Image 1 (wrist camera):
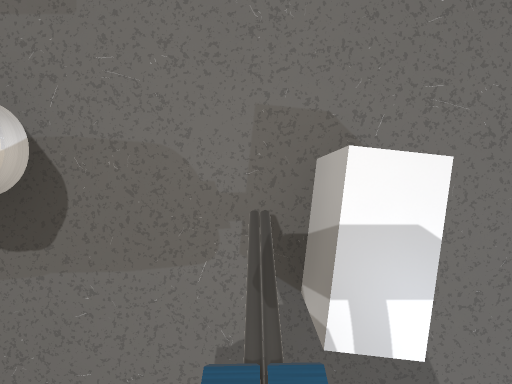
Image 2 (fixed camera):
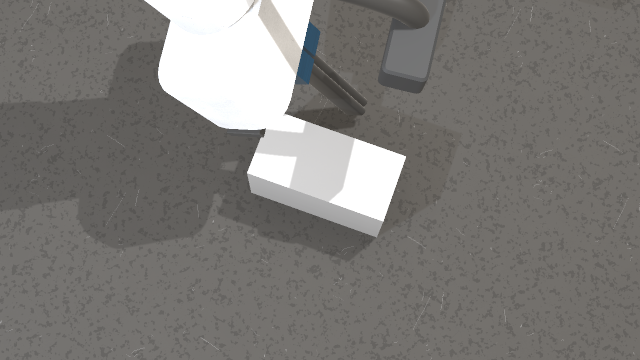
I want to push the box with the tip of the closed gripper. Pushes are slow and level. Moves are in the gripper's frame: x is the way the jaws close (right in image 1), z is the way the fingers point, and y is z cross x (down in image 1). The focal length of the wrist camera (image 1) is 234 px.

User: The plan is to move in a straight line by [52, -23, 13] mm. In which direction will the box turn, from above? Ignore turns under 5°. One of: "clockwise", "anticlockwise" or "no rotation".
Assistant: clockwise

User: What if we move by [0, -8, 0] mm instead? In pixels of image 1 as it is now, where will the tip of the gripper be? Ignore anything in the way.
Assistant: [259, 208]

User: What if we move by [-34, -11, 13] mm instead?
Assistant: [205, 194]

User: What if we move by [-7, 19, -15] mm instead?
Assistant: [249, 260]

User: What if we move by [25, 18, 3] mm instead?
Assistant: [298, 237]
